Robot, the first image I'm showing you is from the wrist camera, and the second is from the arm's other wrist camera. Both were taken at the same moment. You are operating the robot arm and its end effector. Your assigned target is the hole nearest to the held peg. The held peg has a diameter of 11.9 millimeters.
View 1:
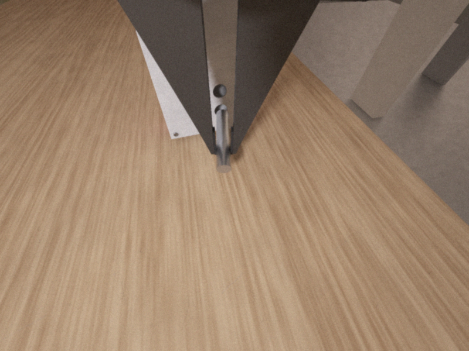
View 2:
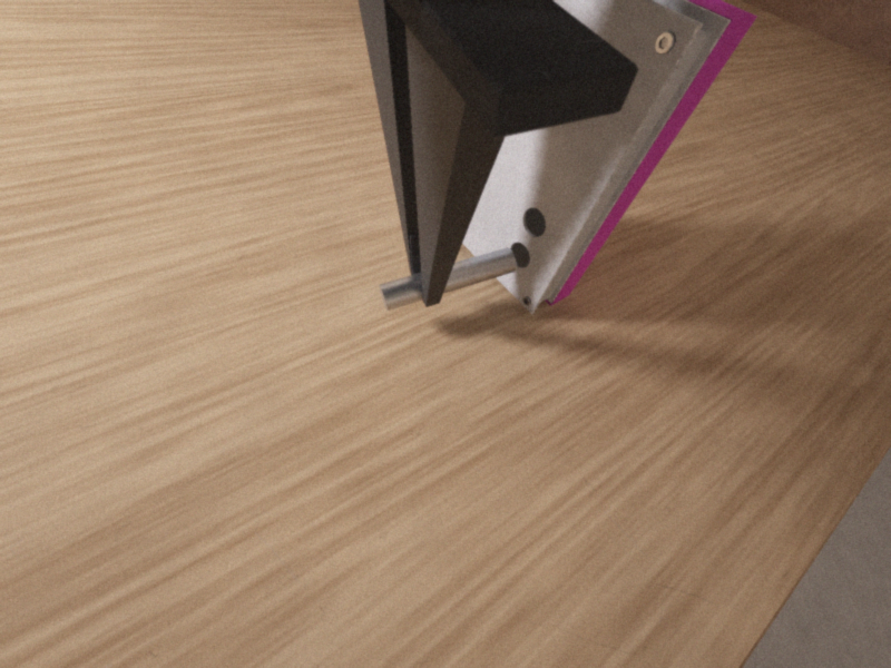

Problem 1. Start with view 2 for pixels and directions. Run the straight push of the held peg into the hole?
Not yet. Tilt the held peg's tail end 8° toward the bottom of the picture and 14° to the near side, pivoting on its tip. Then push it straight in.
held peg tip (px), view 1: [222, 114]
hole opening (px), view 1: [220, 110]
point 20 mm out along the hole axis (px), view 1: [226, 123]
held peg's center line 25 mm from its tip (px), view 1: [223, 134]
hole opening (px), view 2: [519, 255]
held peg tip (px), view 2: [509, 260]
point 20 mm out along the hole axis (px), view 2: [488, 270]
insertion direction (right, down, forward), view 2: [0.79, -0.43, 0.43]
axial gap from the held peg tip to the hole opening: 7 mm
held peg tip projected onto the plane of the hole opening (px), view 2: [519, 255]
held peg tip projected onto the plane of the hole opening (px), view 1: [220, 110]
